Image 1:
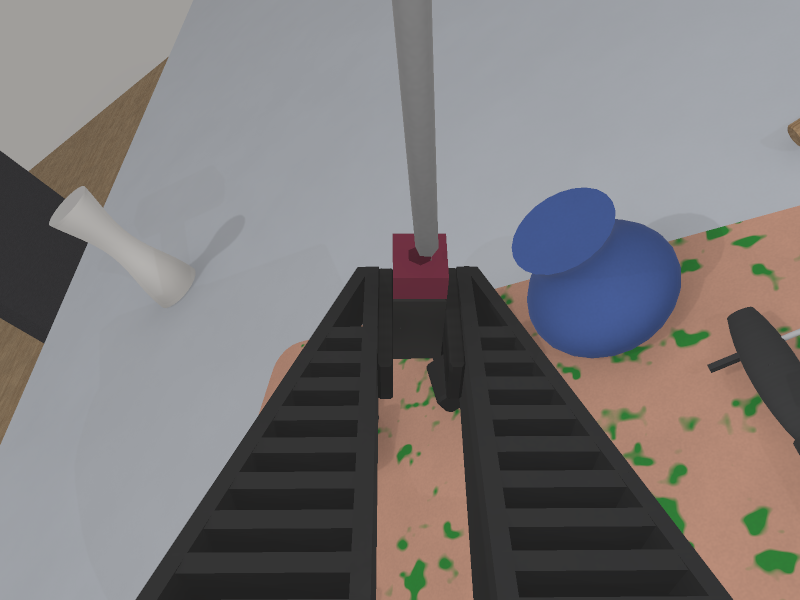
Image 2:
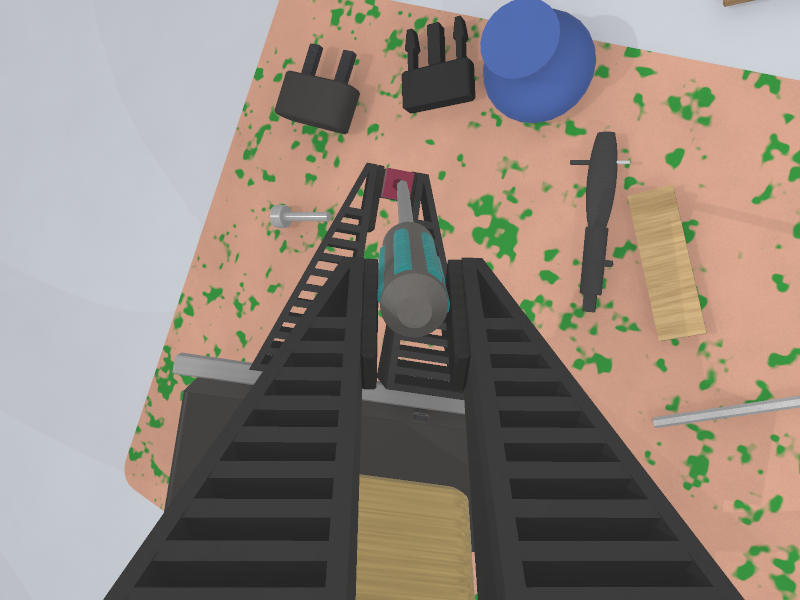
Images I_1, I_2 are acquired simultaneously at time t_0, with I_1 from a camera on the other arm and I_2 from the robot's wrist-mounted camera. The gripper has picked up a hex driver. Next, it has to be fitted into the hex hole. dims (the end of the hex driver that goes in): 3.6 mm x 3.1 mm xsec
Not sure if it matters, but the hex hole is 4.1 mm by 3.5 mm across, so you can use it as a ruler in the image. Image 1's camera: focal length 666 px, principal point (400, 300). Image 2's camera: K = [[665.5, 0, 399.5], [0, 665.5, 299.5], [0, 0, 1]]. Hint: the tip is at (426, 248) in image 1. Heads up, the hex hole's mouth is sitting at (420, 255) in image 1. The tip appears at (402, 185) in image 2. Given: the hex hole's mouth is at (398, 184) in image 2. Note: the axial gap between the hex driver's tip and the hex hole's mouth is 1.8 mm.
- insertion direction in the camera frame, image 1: [-0.01, 0.59, 0.80]
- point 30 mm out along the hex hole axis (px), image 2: (413, 182)
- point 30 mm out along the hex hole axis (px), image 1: (427, 91)
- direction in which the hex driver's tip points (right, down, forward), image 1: [0.07, 0.40, 0.91]
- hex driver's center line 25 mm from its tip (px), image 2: (404, 202)
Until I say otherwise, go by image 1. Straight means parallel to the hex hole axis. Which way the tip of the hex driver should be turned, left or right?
It should be turned to the left.
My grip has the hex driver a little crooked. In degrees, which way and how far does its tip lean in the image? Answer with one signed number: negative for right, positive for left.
-3°
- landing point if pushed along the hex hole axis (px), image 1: (426, 255)
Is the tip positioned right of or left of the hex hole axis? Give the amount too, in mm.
1.0 mm right
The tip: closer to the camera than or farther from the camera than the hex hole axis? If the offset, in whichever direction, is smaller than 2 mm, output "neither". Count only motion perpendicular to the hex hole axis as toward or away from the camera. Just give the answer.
neither
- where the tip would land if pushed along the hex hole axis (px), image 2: (401, 185)
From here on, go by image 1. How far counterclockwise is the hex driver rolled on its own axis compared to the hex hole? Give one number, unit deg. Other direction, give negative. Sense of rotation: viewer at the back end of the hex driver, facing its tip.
23
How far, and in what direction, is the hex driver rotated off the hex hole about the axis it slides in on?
23 degrees counterclockwise
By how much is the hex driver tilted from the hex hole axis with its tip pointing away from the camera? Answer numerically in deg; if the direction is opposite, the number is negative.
13
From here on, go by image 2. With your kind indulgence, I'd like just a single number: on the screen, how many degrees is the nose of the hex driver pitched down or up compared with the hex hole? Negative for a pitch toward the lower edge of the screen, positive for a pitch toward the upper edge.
+12°
